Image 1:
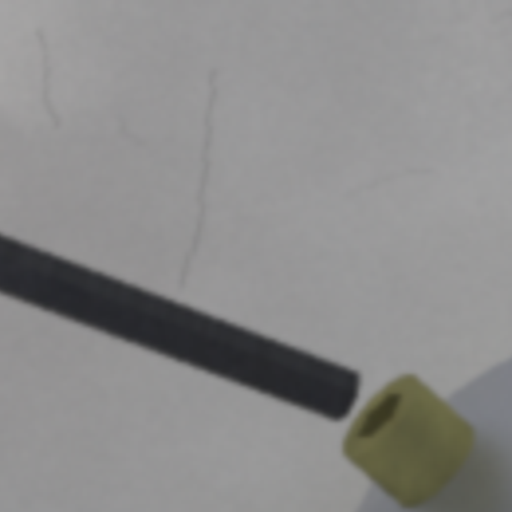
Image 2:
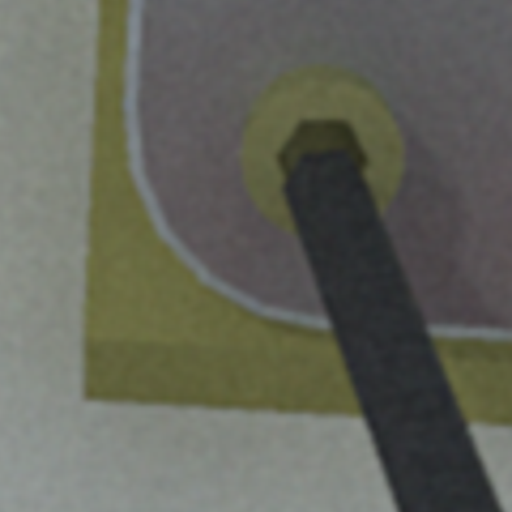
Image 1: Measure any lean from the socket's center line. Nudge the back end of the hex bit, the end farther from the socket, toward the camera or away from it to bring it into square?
Toward the camera

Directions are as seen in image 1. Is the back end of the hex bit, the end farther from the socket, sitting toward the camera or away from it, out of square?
Away from it

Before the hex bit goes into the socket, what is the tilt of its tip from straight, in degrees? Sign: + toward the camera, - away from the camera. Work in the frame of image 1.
+6°

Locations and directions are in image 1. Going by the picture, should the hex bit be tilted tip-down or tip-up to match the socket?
tip-down

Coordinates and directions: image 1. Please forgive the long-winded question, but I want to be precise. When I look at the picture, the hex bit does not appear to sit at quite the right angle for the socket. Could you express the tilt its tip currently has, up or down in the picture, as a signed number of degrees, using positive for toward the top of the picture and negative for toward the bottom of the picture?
+20°
